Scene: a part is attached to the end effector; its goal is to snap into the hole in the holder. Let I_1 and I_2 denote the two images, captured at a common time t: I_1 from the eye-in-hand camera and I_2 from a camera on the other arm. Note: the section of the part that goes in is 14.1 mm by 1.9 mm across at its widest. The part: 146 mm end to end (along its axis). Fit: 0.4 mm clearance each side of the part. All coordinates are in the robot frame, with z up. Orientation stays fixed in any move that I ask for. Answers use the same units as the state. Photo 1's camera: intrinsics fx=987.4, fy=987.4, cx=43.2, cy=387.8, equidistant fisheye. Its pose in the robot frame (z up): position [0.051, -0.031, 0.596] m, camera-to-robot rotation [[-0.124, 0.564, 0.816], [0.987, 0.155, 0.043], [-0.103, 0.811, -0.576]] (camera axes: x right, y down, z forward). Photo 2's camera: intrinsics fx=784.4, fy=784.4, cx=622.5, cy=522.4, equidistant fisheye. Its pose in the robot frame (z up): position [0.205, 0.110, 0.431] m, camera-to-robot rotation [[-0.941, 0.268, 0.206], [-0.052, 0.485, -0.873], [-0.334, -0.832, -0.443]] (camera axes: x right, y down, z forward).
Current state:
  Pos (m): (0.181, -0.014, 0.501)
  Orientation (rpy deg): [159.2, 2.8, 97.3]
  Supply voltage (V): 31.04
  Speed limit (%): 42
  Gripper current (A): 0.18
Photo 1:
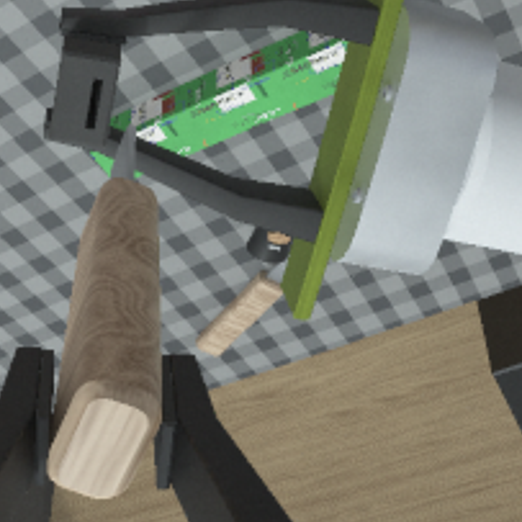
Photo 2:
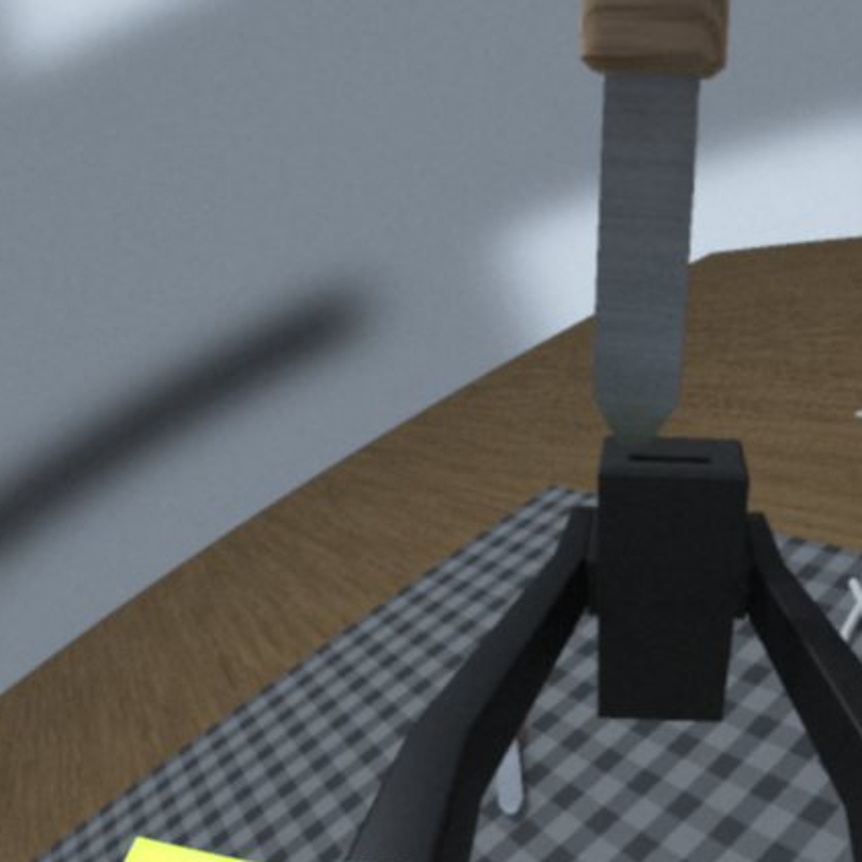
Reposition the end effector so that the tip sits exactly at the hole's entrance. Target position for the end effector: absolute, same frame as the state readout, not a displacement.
(0.177, -0.024, 0.493)
